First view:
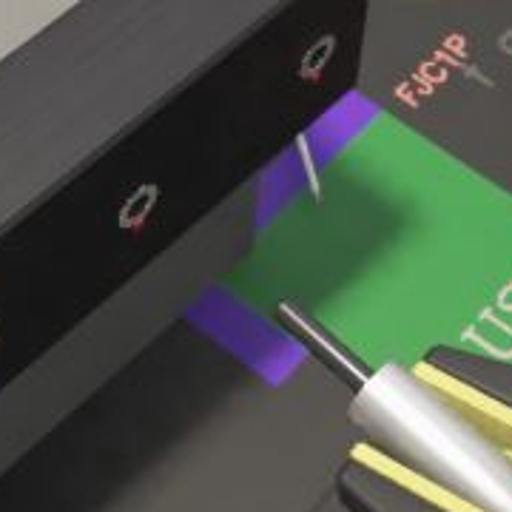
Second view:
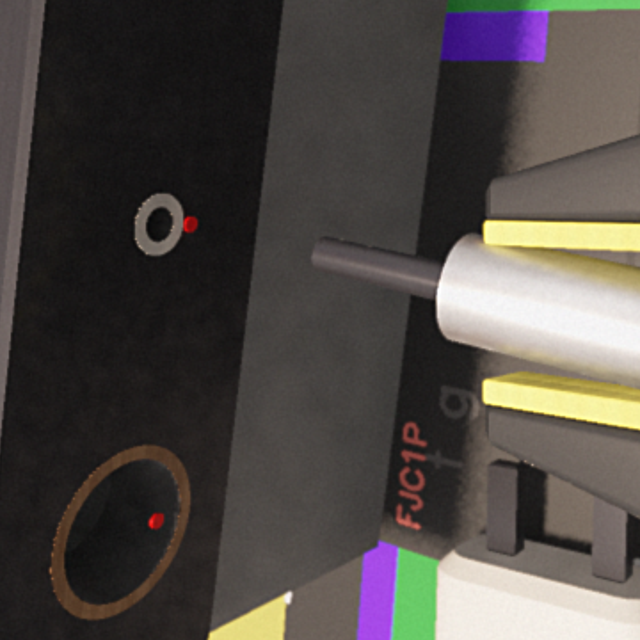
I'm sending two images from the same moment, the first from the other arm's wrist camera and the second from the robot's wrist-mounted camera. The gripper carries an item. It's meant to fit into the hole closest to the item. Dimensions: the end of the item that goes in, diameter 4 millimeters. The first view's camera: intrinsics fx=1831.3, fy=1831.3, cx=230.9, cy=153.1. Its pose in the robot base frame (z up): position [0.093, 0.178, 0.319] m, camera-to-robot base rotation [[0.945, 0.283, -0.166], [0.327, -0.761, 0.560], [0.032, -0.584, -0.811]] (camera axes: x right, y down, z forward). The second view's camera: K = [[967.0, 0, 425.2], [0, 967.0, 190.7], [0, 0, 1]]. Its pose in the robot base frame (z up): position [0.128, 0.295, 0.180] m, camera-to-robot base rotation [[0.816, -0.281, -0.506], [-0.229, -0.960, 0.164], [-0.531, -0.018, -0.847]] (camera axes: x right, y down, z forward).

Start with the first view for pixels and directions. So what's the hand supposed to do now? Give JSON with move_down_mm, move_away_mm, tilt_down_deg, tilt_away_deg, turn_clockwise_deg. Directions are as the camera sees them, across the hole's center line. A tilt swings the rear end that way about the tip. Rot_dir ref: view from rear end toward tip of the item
{"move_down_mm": 1.8, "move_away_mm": 1.2, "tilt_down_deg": -2, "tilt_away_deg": -2, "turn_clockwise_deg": 0}
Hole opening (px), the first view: [138, 206]
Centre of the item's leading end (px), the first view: [279, 305]
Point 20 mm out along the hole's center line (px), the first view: [236, 287]
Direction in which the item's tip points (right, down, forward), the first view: [-0.71, -0.61, 0.34]
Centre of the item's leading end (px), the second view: [318, 252]
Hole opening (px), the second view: [159, 224]
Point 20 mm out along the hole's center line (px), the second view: [279, 251]
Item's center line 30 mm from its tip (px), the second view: [575, 312]
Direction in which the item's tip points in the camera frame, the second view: [-0.86, -0.16, 0.48]
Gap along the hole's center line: 27.1 mm
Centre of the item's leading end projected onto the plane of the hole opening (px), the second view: [149, 215]
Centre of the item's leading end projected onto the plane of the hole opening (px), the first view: [143, 194]
